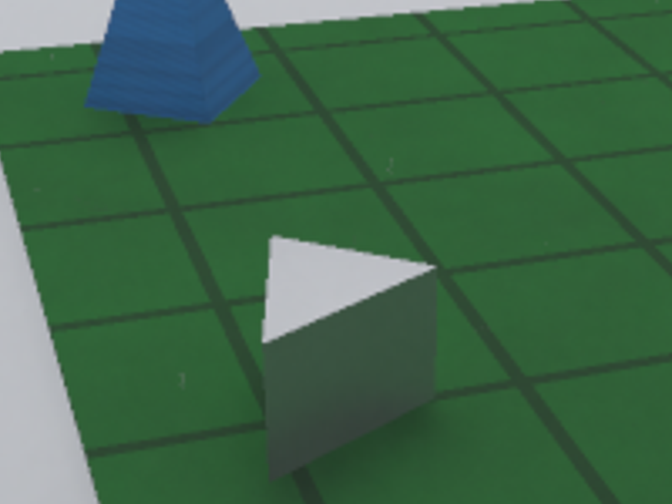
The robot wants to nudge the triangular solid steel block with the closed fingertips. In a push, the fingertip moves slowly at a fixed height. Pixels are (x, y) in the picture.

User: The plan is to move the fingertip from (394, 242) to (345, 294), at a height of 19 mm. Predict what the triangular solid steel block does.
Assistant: It slides along with almost no turn.
